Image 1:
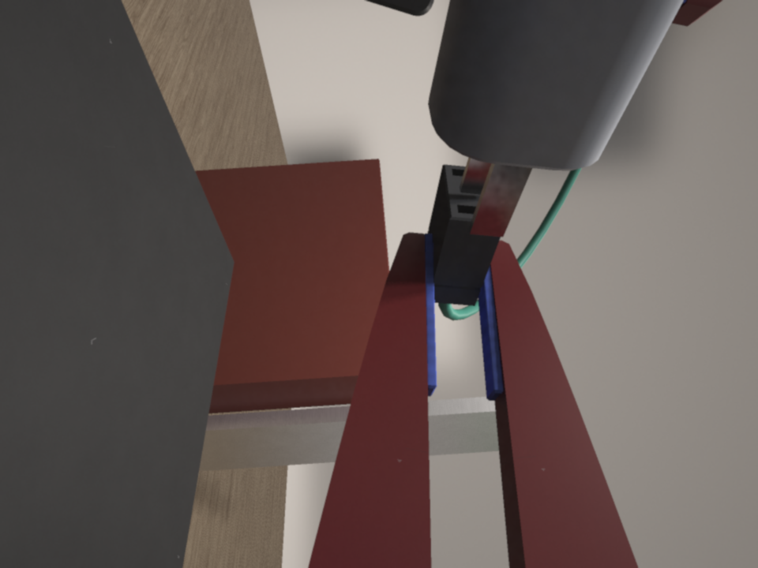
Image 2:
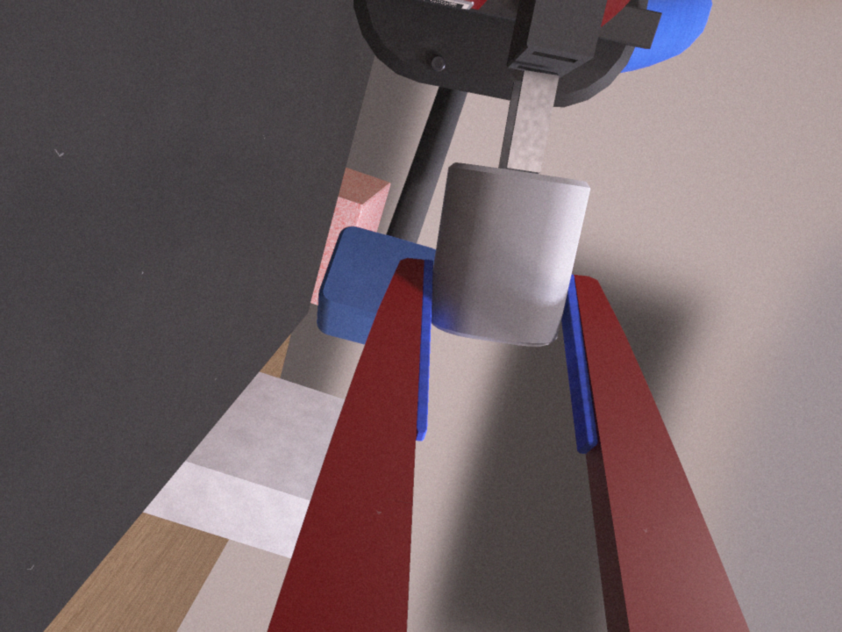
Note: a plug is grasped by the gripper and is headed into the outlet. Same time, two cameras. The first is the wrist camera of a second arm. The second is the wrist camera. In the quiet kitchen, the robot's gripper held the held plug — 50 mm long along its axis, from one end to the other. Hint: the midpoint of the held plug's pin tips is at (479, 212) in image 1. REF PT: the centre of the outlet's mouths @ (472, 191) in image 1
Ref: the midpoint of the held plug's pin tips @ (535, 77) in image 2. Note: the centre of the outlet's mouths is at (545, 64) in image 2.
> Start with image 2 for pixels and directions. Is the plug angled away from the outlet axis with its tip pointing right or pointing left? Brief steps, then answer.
Tip at (535, 77)
50 mm back along its center line: (489, 324)
If it were straight, that would be at (481, 323)
The difference has a component of 8.2 px right
At about 4.65 px/mm, that's 8.2 / 4.65 = 1.8 mm
Its tail end leans asin(1.8 / 50) = 2° that way, so its tip points left
Answer: left

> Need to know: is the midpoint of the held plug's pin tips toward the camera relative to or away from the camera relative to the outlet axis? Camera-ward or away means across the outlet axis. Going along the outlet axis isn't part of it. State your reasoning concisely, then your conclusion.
Image 2: tip at (535, 77), outlet at (545, 64)
Image 1: tip at (479, 212), outlet at (472, 191)
Let g be the gap along the axis, d the offset away from image 2's camera, and s the offset to the right in image 2
s ≈ -1.3 mm
In image 2 it looks 2.5 mm out along the axis: 0.98 g + 0.2 d = 2.5
In image 1 it looks -3.6 mm out along the axis: 0.83 g - 0.5 d + 0.25 s = -3.6
Solving: g = 0.9 mm, d = 8.1 mm
Answer: away

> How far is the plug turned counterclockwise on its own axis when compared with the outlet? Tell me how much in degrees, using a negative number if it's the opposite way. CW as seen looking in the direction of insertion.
2

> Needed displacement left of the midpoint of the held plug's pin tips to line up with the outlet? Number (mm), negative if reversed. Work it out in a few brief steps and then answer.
Tip at (535, 77), outlet at (545, 64)
Gap along the axis ≈ 0.9 mm
Pushed straight in, it lands at (536, 72)
Its miss has a component of 7.1 px left
Scale that way ≈ 5.48 px/mm
Offset = 7.1 / 5.48 = 1.3 mm
Answer: -1.3

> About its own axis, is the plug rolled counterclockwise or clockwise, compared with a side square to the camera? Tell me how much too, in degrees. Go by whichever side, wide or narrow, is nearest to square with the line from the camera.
clockwise, 9°

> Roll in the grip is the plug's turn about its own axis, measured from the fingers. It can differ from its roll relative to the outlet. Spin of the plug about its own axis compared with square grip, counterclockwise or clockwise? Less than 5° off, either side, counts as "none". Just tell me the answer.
none
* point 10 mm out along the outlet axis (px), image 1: (484, 148)
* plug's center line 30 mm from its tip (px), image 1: (537, 53)
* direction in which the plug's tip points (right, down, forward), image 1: [-0.13, 0.68, 0.72]
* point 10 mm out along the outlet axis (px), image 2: (532, 123)
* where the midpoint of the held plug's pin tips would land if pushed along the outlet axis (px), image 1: (478, 216)
